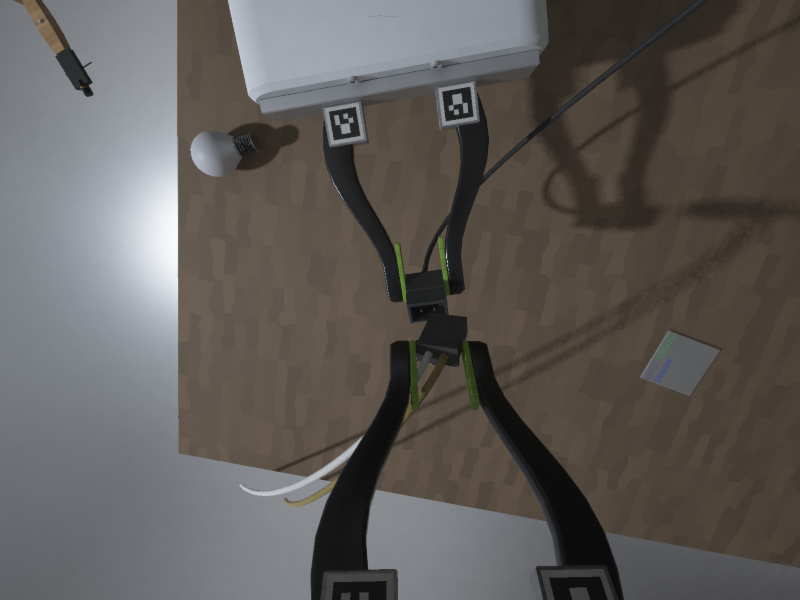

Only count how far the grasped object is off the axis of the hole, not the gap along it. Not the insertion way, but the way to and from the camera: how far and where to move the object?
5.9 mm farther from the camera

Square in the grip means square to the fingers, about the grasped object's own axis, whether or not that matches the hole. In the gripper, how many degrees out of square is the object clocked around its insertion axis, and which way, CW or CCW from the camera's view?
8° CCW

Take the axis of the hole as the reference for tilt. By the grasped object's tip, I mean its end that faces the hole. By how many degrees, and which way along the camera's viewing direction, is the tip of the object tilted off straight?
7° away from the camera

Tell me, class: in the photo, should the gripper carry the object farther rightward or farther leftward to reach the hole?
It should carry it farther leftward.

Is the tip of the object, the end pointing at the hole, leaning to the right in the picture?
Yes

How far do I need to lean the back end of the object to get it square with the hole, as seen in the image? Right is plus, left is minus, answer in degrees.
20°

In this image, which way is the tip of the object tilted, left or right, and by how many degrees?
Right, 20 degrees
